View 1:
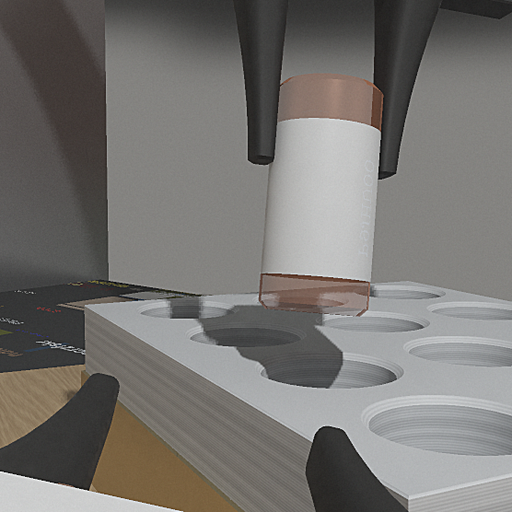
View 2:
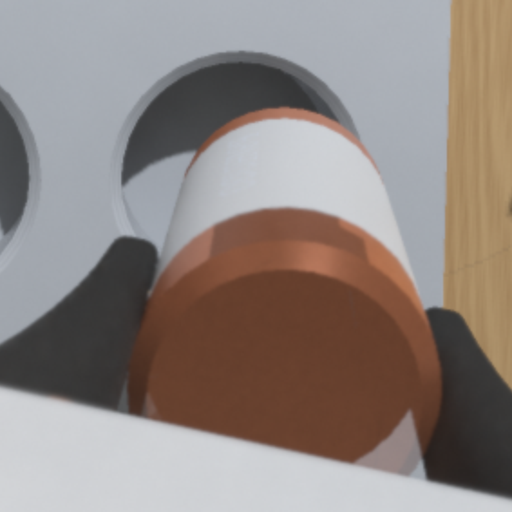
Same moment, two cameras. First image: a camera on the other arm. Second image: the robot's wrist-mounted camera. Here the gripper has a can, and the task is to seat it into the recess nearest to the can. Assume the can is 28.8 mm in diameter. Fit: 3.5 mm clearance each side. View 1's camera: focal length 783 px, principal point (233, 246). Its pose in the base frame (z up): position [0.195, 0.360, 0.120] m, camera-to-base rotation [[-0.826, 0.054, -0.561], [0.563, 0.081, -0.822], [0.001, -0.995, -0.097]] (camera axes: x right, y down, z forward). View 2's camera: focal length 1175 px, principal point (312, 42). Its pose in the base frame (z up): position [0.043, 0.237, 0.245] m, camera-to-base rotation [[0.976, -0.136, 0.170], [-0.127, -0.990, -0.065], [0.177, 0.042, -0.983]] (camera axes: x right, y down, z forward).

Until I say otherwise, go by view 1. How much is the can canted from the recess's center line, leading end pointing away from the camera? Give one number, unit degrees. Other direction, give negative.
-10
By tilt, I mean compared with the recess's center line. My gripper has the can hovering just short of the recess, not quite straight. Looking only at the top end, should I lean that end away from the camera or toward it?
Toward the camera.
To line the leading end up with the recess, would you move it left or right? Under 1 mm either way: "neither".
right
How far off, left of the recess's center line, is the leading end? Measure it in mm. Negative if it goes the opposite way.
+4.3
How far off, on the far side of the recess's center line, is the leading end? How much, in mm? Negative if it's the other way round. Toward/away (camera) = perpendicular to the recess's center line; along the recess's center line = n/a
-1.2
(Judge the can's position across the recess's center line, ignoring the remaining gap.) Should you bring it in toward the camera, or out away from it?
Out away from it
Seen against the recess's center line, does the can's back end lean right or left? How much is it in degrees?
right, 4 degrees
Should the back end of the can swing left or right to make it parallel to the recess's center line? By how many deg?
left, 4 degrees
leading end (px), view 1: (312, 312)
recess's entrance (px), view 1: (328, 368)
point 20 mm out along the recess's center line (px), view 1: (329, 293)
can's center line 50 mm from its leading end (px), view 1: (326, 125)
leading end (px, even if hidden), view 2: (282, 205)
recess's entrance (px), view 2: (239, 179)
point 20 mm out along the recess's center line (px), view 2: (257, 202)
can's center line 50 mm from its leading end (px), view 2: (284, 353)
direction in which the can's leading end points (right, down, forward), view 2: [-0.03, -0.16, 0.99]
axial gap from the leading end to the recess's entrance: 15.0 mm
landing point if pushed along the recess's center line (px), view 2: (267, 187)
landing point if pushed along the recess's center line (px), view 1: (311, 368)
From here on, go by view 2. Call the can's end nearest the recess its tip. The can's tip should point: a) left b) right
a
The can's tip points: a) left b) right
b
